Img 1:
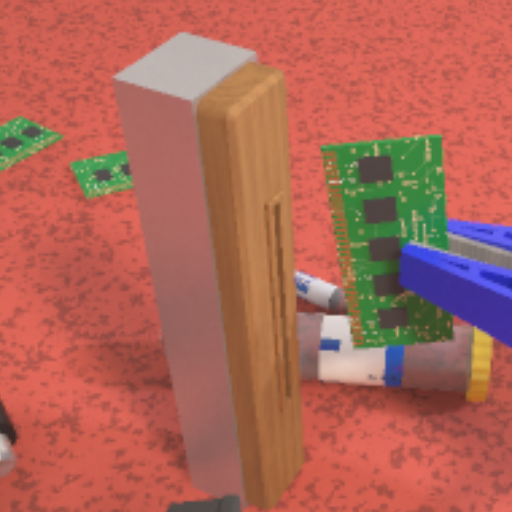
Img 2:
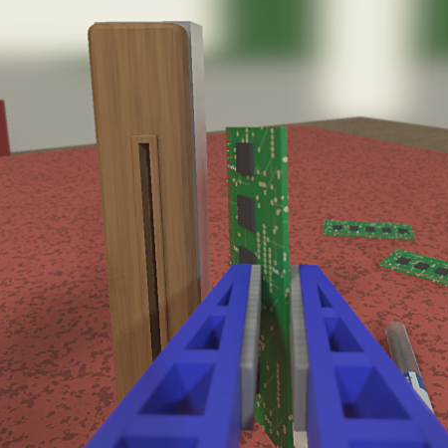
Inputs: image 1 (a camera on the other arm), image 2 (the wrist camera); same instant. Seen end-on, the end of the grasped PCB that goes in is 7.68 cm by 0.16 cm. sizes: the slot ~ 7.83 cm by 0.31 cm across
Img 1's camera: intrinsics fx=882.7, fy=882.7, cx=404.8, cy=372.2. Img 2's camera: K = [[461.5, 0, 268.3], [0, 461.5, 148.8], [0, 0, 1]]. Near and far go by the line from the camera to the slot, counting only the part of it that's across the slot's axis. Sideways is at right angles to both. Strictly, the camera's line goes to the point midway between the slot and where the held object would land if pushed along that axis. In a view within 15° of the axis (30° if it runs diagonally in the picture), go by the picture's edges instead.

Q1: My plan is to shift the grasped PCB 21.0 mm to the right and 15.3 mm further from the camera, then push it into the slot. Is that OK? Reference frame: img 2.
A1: No. That move goes the wrong way. Swing the grasped PCB's rear end 21 deg to the left and 19 deg further from the camera, pivoting on its leading end. Shift the grasped PCB 21.0 mm to the left and 15.3 mm further from the camera. Then slide it straight in.

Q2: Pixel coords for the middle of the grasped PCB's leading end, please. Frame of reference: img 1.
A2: (338, 257)

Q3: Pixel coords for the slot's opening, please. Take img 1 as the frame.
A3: (283, 312)

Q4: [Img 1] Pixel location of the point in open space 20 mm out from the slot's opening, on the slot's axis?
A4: (342, 333)

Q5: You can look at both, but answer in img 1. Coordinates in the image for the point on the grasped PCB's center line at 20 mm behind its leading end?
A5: (402, 251)

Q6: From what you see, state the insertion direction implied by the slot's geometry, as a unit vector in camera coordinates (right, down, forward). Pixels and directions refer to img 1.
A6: [-0.91, -0.33, 0.26]

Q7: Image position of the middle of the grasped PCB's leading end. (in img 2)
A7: (231, 259)

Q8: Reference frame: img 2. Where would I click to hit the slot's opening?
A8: (151, 268)

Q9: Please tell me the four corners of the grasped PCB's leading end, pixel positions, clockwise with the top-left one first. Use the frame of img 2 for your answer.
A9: (225, 132), (230, 132), (237, 380), (232, 381)

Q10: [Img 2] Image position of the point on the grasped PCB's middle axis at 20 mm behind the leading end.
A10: (260, 279)

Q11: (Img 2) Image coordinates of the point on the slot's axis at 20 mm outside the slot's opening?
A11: (131, 302)

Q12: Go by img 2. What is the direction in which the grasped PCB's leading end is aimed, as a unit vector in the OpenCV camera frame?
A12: [-0.43, -0.04, 0.90]

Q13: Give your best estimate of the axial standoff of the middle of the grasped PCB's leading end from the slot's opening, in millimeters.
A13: 5.6 mm

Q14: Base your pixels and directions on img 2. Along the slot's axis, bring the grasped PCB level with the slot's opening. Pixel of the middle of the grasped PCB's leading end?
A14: (233, 251)

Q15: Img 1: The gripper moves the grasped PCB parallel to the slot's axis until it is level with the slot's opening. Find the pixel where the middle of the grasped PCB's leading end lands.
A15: (322, 251)
